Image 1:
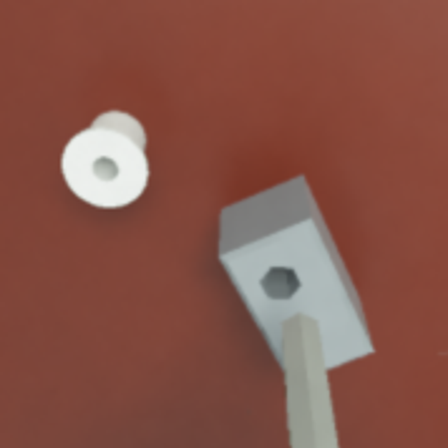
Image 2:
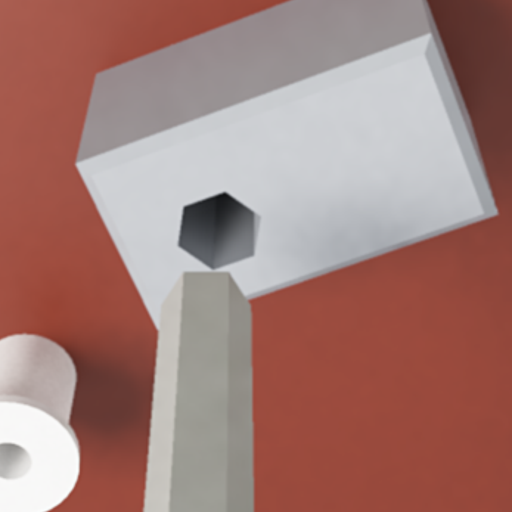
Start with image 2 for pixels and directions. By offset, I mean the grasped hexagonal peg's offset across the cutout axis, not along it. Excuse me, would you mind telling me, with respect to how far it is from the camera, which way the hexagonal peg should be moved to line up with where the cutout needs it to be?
Farther from the camera
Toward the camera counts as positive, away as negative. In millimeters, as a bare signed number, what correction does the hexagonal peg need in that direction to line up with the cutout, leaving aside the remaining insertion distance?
-3
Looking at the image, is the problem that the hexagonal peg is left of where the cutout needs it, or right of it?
It's left of it.
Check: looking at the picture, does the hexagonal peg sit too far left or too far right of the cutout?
Too far left
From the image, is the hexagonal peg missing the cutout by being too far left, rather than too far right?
Yes
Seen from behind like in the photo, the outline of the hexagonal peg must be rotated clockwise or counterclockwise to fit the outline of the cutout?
counterclockwise
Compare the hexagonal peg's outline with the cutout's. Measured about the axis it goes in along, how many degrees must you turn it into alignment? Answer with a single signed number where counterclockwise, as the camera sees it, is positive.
+23 degrees
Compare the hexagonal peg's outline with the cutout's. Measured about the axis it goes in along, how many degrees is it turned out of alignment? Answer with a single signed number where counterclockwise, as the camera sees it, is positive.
-23 degrees
